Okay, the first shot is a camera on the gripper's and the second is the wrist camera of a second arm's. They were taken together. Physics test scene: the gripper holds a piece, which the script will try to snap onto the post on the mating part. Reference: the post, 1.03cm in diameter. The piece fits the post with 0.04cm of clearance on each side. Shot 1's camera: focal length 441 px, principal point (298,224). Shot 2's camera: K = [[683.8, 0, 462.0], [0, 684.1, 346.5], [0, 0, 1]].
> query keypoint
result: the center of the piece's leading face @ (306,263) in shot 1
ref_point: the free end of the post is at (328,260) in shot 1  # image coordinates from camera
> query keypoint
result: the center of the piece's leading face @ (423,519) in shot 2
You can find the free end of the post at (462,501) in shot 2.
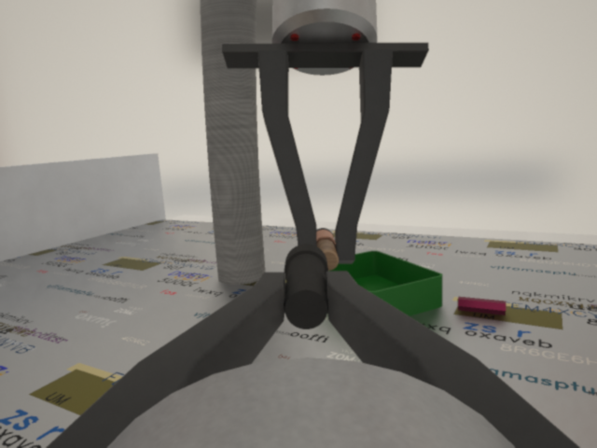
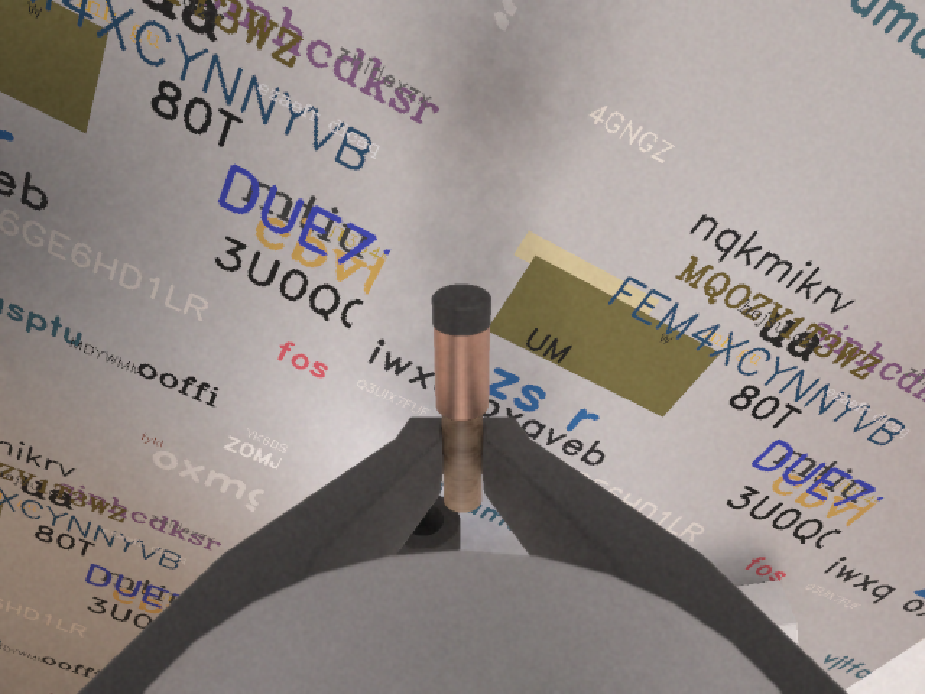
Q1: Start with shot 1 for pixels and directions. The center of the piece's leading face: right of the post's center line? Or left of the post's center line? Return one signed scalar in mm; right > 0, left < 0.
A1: -10.8

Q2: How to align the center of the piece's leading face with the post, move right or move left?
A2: right

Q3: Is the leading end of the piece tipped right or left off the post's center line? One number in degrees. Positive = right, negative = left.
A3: 0

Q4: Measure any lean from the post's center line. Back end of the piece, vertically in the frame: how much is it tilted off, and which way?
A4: 5°, down

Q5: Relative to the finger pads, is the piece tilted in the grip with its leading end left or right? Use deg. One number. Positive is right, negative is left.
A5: 0
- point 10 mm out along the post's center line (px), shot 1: (329,265)
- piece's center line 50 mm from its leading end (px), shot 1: (306,308)
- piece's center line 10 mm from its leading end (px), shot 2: (424,543)
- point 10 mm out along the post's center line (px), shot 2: (463,528)
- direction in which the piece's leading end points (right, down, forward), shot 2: [0.00, -0.82, -0.57]
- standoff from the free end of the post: 6.6 mm
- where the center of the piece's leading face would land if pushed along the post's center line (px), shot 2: (422,501)
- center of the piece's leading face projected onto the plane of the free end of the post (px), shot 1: (306,260)
